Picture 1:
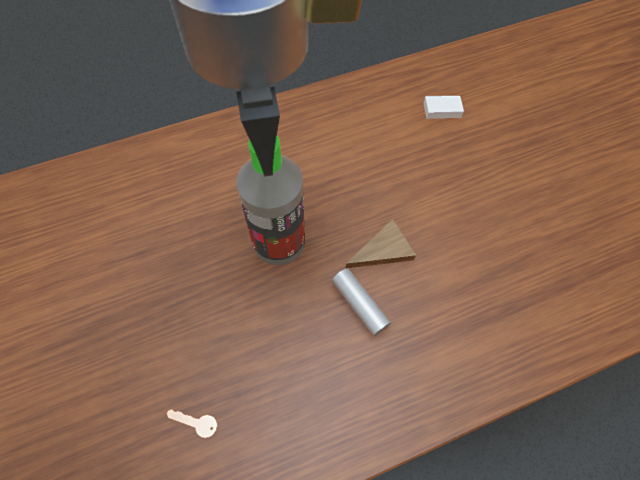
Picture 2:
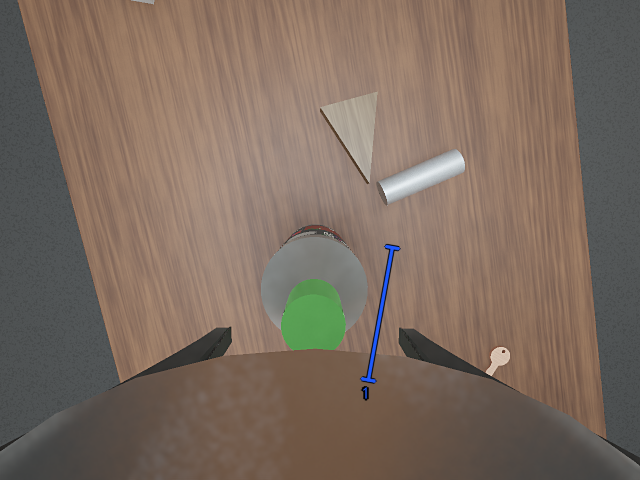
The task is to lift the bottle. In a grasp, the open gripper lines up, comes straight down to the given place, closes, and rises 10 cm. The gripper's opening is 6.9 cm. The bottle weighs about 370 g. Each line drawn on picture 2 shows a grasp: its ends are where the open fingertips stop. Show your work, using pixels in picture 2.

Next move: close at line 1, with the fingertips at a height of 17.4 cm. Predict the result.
Open fingertips: [368, 379] and [392, 247]
Way in: clear.
Between the pads: nothing. They close 1.6 cm to the side of it.
Answer: The fingers miss it, and close on air.
